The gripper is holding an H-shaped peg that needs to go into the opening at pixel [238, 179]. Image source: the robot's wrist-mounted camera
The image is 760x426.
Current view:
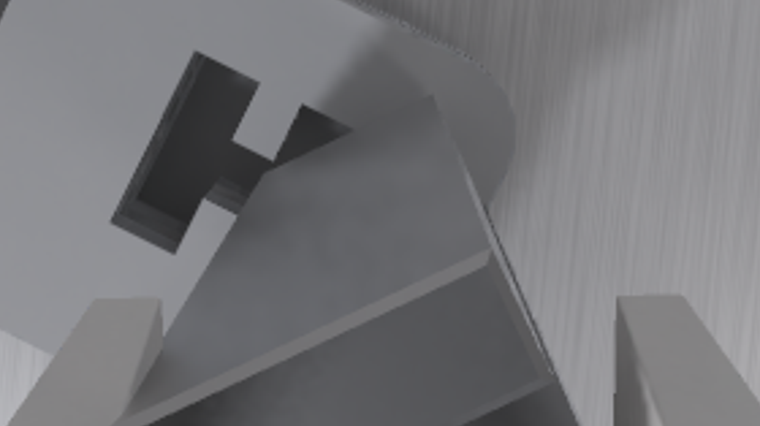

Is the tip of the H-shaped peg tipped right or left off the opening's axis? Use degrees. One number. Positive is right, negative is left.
0
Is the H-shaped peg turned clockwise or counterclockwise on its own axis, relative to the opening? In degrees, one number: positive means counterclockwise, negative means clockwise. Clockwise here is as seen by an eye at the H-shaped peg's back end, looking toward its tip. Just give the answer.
-38
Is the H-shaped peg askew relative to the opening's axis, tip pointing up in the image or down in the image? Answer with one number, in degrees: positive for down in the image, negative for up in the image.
0
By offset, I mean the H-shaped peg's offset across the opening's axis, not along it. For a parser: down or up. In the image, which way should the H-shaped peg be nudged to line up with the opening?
up
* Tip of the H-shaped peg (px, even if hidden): (387, 217)
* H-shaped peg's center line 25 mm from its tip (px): (388, 252)
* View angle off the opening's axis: 8 degrees
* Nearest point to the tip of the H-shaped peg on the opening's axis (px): (236, 181)
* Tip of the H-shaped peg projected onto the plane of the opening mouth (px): (387, 214)
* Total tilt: 0 degrees
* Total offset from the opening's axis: 17.5 mm
